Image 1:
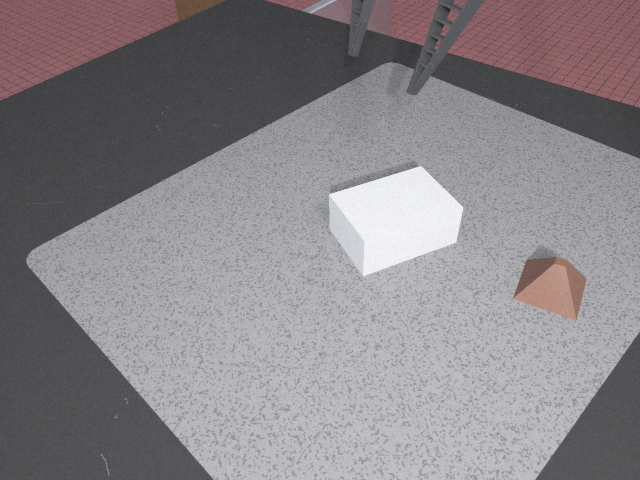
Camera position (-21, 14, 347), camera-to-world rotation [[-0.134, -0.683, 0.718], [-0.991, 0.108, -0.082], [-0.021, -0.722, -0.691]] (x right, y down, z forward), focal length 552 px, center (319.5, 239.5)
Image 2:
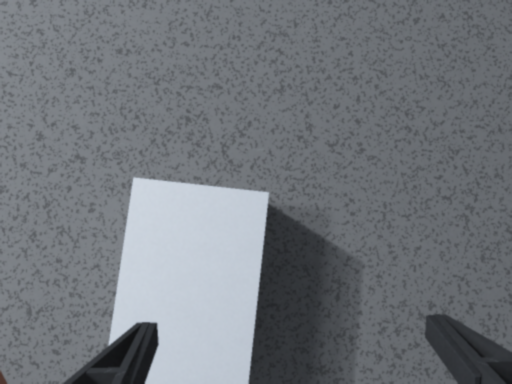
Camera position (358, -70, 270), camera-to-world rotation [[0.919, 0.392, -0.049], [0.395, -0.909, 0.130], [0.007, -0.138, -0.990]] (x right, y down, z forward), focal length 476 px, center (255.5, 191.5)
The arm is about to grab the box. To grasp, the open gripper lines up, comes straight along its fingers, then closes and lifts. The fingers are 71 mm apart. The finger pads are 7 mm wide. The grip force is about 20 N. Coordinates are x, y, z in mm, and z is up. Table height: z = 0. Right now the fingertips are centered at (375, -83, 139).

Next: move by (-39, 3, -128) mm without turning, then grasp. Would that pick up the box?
No.
